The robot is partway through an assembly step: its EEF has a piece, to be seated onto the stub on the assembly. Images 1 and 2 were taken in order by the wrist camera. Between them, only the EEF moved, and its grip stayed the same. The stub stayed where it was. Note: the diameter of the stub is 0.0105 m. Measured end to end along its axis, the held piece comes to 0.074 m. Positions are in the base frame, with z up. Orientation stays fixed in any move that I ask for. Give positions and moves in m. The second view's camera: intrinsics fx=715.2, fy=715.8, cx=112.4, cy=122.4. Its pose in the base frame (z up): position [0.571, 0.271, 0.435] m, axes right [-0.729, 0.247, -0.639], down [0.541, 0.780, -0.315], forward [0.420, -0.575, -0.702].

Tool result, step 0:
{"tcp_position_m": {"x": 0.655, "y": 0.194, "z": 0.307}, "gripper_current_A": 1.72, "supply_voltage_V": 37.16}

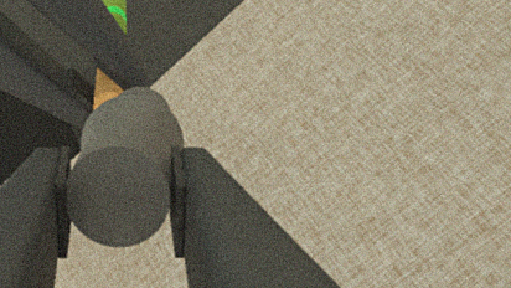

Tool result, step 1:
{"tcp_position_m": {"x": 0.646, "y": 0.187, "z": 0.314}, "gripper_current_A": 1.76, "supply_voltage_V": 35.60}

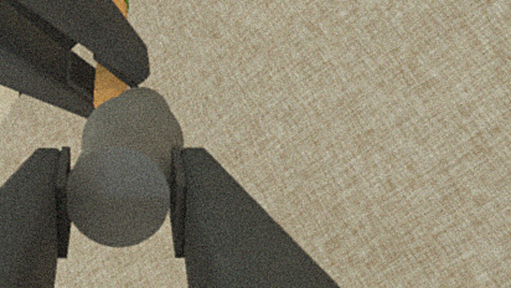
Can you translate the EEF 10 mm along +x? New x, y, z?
{"x": 0.656, "y": 0.187, "z": 0.314}

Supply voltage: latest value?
35.60 V
